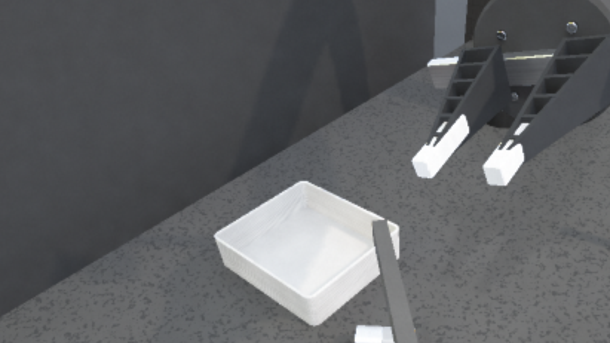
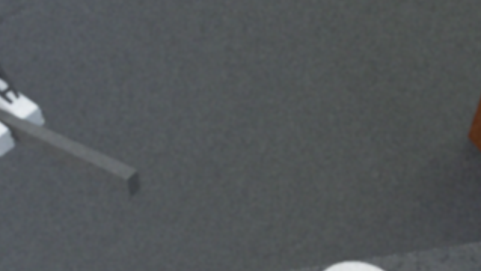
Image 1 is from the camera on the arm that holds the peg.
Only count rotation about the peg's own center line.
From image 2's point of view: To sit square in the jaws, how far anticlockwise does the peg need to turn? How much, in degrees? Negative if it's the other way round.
+5.1

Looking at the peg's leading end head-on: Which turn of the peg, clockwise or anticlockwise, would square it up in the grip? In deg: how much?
5.1 degrees anticlockwise

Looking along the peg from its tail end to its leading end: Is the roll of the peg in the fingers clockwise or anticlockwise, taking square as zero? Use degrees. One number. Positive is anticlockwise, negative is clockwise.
+5.1
